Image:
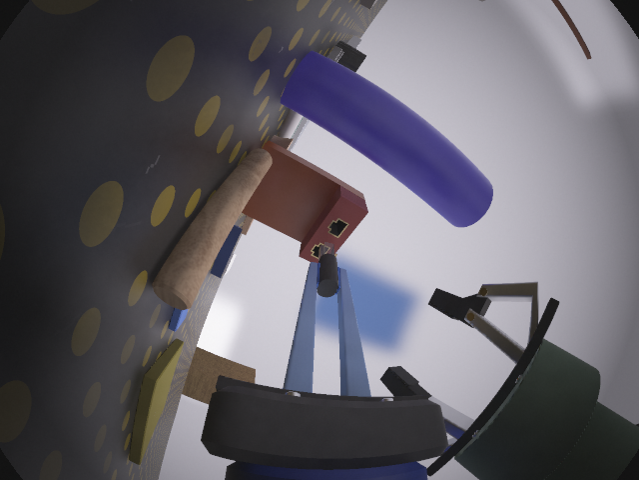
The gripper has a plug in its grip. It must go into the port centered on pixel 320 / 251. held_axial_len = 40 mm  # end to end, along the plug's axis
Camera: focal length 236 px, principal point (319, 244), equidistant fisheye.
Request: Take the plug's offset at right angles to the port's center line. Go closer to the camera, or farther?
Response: Farther.
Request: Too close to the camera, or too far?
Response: Too close.
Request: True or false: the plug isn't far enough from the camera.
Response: True
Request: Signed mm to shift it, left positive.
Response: 4.9 mm
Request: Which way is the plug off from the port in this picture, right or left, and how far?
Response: Right, 4.9 mm
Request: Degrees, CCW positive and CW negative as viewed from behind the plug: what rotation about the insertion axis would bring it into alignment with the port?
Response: -16°
